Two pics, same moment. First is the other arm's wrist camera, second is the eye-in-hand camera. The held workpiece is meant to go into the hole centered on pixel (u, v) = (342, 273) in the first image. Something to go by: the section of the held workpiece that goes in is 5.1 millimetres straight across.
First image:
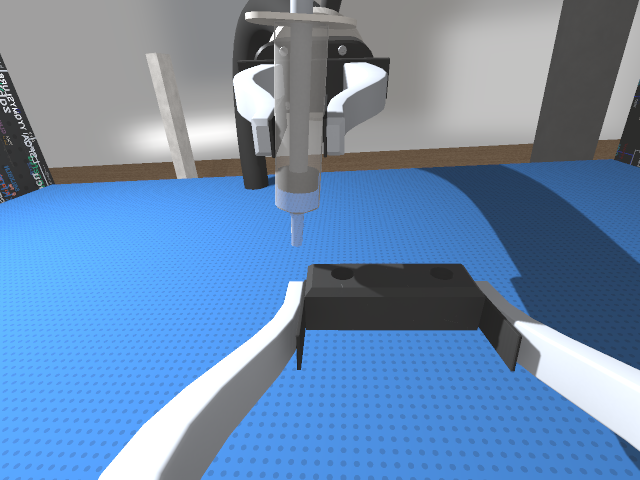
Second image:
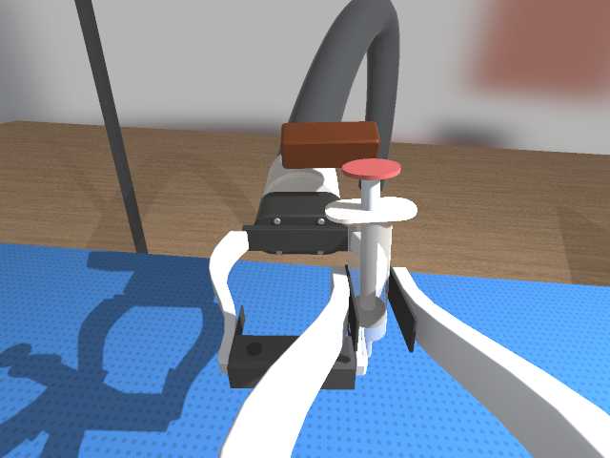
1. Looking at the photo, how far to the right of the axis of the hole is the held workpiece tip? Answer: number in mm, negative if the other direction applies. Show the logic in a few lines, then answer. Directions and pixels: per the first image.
Tip at [296, 244], hole at [342, 273]
Gap along the axis ≈ 7.5 mm
Pushed straight in, it lands at [297, 261]
Its miss has a component of 44.5 px left
Scale that way ≈ 2.6 px/mm
Offset = 44.5 / 2.6 = 17.1 mm
Answer: -17.1
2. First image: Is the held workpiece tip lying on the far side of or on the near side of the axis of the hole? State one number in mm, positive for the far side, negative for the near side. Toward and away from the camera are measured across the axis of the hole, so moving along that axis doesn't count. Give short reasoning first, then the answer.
The first image: tip at [296, 244], hole at [342, 273]
The second image: tip at [366, 354], hole at [327, 349]
Let g be the gap along the axis, d the offset away from the first image's camera, and s the offset to the right in the first image
s ≈ -17.1 mm
In the first image it looks 10.9 mm out along the axis: 0.84 g + 0.53 d + 0.04 s = 10.9
In the second image it looks -0.8 mm out along the axis: 0.67 g - 0.74 d - 0.08 s = -0.8
Solving: g = 7.6 mm, d = 9.8 mm
Answer: +9.8
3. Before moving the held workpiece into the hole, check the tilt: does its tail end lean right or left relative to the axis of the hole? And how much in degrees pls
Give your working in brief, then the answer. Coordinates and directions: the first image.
Tip at [296, 244]
50 mm back along its center line: [299, 106]
If it were straight, that would be at [289, 106]
The difference has a component of 10.4 px right
At about 3.12 px/mm, that's 10.4 / 3.12 = 3.3 mm
Its tail end leans asin(3.3 / 50) = 4° that way, so its tip points left
Answer: 4° right
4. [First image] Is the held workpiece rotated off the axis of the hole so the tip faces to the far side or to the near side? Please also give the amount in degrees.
0°
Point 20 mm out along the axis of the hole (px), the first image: [343, 224]
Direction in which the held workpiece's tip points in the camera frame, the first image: [-0.05, 0.89, 0.45]
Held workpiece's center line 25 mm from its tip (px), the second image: [367, 312]
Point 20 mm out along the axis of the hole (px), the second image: [328, 319]
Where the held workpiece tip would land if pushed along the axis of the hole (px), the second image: [365, 365]
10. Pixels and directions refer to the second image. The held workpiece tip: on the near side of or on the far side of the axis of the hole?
Near side
